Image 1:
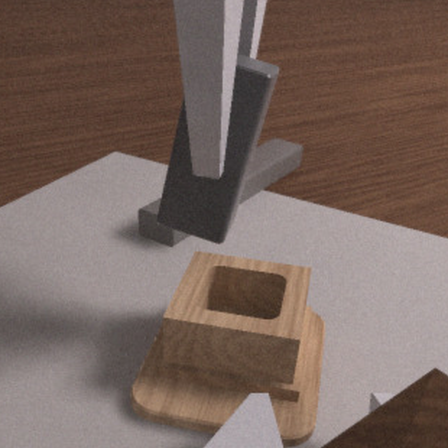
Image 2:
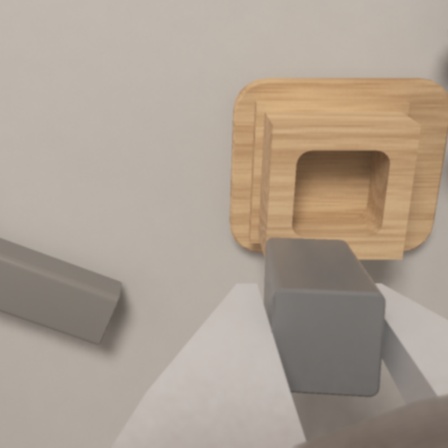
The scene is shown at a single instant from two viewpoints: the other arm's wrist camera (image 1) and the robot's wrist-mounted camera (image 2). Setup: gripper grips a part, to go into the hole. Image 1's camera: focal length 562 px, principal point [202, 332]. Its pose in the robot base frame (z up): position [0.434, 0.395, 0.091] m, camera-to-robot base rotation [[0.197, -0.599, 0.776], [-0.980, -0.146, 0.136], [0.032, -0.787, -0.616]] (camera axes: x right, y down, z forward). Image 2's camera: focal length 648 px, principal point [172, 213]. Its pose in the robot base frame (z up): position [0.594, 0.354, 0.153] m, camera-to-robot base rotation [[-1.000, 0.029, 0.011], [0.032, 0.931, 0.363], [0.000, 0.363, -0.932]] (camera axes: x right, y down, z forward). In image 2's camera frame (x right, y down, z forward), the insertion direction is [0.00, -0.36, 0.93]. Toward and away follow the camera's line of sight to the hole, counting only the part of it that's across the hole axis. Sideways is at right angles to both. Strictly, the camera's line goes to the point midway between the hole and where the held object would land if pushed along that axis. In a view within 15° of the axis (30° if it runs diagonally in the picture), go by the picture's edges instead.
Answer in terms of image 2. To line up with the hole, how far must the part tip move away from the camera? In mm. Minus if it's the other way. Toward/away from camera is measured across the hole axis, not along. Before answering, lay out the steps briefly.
Image 2: tip at [304, 277], hole at [340, 194]
Image 1: tip at [196, 222], hole at [242, 290]
Let g be the gap along the axis, d the offset away from image 2's camera, and s the offset to the right in image 2
s ≈ -15.9 mm
In image 2 it looks 10.8 mm out along the axis: 0.41 g + 0.9 d + 0.11 s = 10.8
In image 1 it looks 16.8 mm out along the axis: 0.83 g - 0.22 d - 0.51 s = 16.8
Solving: g = 12.6 mm, d = 8.2 mm
Answer: -8.2
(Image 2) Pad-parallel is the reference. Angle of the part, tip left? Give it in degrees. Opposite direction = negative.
-6
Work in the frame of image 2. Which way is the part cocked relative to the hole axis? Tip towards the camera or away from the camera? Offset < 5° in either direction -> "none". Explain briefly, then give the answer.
Tip at [304, 277]
30 mm back along its center line: [319, 322]
If it were straight, that would be at [336, 352]
The difference has a component of 32.0 px towards the camera
At about 4.77 px/mm, that's 32.0 / 4.77 = 6.7 mm
Its back end leans asin(6.7 / 30) = 13° that way, so its tip points away from the camera
Answer: away
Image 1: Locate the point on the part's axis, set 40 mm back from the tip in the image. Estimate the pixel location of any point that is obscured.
[238, 61]
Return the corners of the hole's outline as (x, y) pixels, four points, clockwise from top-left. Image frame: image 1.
[211, 264], [288, 275], [278, 321], [192, 307]
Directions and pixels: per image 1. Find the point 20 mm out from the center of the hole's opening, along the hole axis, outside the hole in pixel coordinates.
[248, 221]
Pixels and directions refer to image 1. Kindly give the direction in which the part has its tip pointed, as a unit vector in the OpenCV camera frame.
[-0.24, 0.80, 0.54]
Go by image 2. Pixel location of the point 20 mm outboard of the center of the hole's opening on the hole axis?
[363, 227]
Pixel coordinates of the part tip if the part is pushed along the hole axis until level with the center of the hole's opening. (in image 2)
[295, 253]
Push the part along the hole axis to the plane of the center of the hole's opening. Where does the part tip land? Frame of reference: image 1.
[194, 264]
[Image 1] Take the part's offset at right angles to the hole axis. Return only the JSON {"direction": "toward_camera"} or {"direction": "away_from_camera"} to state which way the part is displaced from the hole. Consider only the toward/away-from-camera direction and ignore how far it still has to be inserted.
{"direction": "away_from_camera"}
